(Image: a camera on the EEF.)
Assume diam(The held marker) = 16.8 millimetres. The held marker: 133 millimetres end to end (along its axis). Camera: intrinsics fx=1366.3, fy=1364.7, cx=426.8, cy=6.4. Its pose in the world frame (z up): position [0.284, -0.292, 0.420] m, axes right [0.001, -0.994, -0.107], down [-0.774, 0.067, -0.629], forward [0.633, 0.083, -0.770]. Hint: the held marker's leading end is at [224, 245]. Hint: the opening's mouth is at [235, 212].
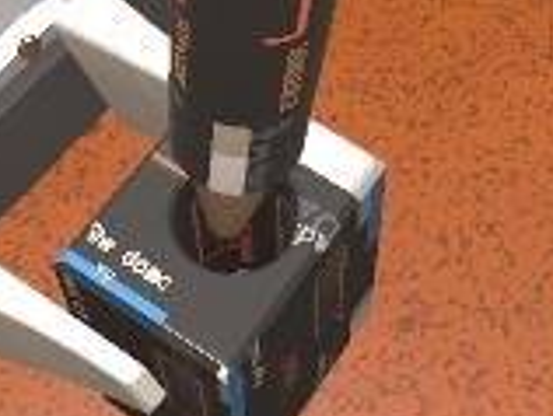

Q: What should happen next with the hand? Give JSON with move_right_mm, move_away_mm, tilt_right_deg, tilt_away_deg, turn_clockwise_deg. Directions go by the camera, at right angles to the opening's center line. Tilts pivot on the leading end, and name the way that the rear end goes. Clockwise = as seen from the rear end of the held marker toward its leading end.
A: {"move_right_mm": 2.2, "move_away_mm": 6.4, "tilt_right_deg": -5, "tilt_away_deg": 4, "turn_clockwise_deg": 0}
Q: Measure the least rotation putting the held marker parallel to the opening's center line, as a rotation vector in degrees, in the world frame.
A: [-5, 3, 0]
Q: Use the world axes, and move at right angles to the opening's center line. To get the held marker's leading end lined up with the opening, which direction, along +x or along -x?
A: +x
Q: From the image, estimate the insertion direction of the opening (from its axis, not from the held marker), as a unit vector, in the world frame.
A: [0.09, 0.18, -0.98]
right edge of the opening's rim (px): [298, 204]
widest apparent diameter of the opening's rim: 128 px
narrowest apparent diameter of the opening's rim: 114 px
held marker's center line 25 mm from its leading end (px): [232, 177]
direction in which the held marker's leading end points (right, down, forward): [-0.17, 0.51, 0.85]
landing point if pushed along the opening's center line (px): [225, 253]
